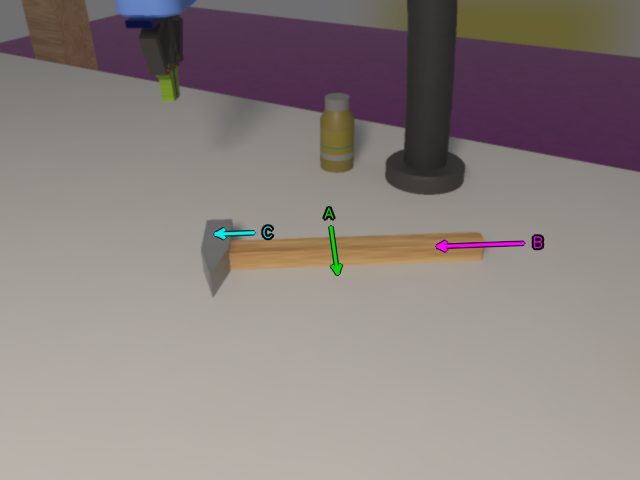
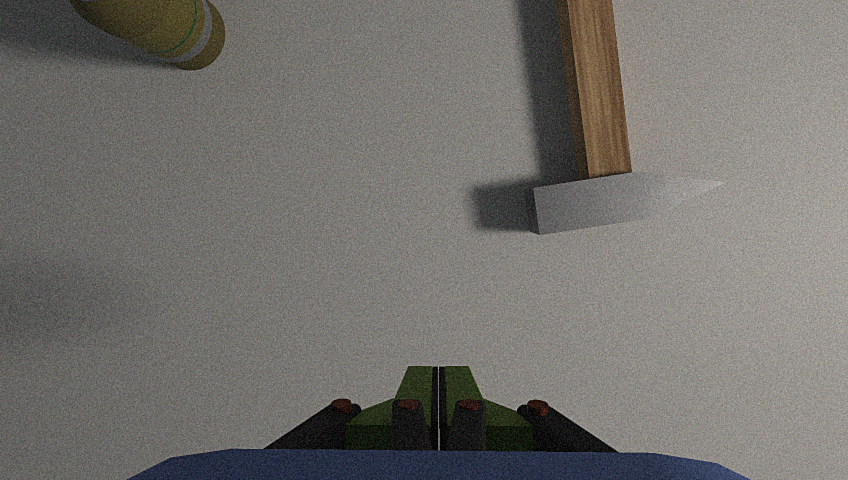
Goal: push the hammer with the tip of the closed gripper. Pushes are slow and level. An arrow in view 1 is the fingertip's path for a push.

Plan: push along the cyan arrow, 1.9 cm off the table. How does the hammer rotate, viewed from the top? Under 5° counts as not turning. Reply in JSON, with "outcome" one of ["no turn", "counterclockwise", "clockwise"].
{"outcome": "counterclockwise"}
